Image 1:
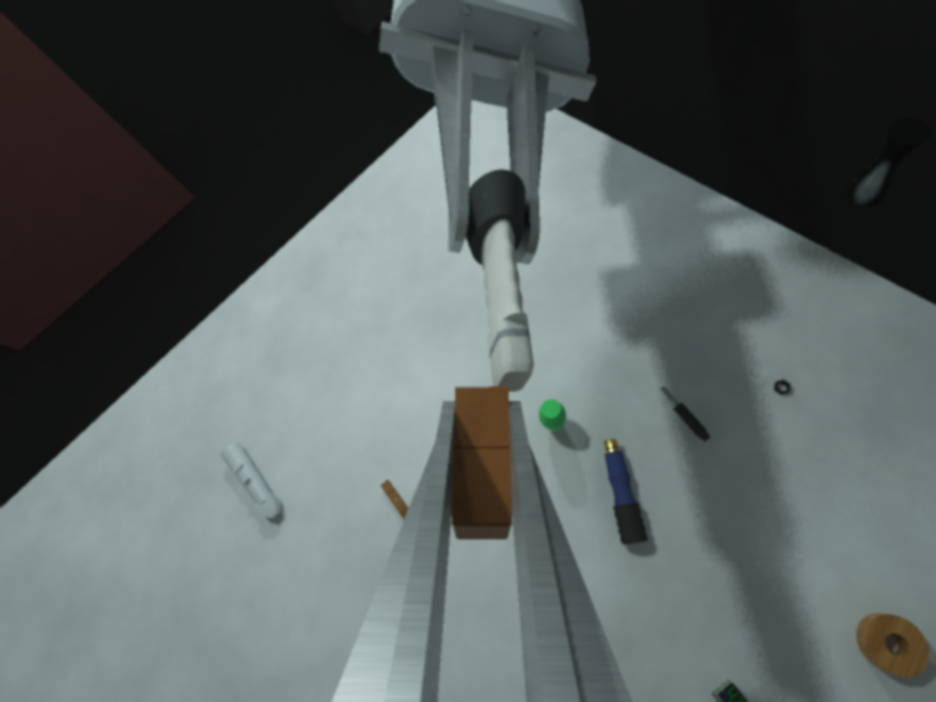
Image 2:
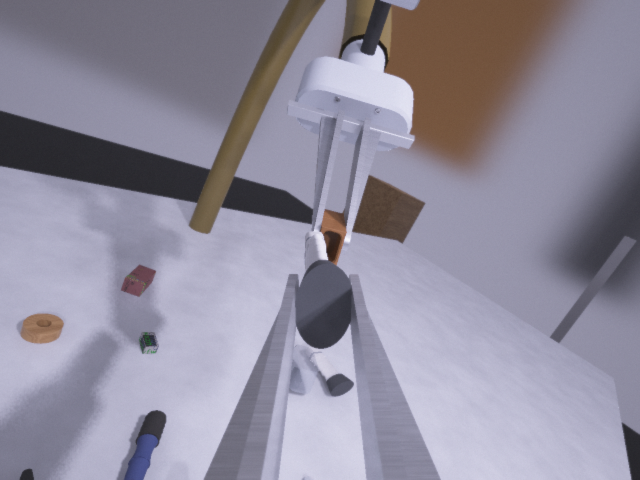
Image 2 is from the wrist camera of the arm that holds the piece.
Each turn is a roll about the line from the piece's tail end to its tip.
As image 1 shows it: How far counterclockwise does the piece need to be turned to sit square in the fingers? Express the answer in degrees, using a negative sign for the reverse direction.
-4

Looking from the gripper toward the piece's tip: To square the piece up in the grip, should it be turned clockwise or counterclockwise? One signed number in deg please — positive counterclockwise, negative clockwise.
4

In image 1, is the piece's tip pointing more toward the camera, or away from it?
toward
